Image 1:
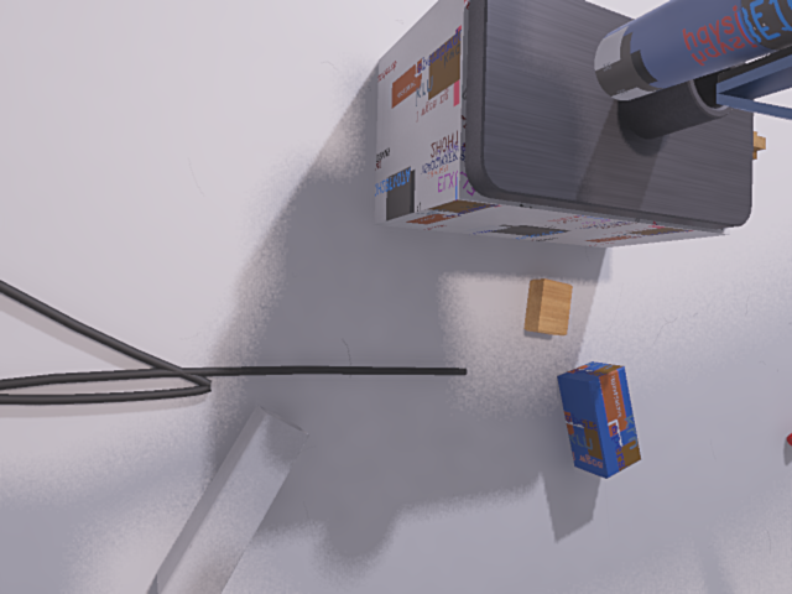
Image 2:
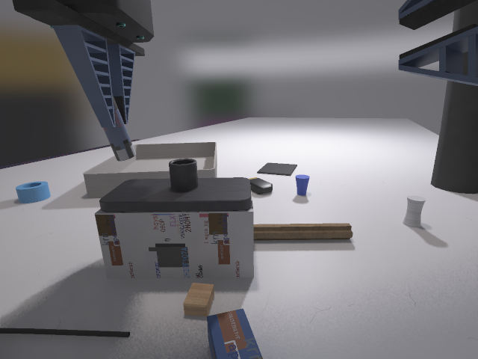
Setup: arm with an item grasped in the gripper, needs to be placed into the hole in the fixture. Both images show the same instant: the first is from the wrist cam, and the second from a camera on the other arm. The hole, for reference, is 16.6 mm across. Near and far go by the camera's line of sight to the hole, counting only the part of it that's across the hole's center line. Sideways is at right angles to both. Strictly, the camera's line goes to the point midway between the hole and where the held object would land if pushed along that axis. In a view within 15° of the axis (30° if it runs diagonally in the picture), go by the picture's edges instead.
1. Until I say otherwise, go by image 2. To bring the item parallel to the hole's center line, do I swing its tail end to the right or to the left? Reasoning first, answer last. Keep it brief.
Leading end at [126, 157]
20 mm back along its center line: [116, 131]
If it were straight, that would be at [123, 130]
The difference has a component of 6.7 px to the left
At about 1.49 px/mm, that's 6.7 / 1.49 = 4.5 mm
Its tail end leans asin(4.5 / 20) = 13° that way, so its leading end points to the right
So: right
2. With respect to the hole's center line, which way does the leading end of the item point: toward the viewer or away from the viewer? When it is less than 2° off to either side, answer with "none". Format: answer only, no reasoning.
away
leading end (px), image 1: [623, 65]
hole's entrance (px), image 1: [715, 74]
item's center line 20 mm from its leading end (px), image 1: [700, 32]
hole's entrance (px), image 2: [182, 161]
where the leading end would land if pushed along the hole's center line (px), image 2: [128, 165]
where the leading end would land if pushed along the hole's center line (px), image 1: [600, 76]
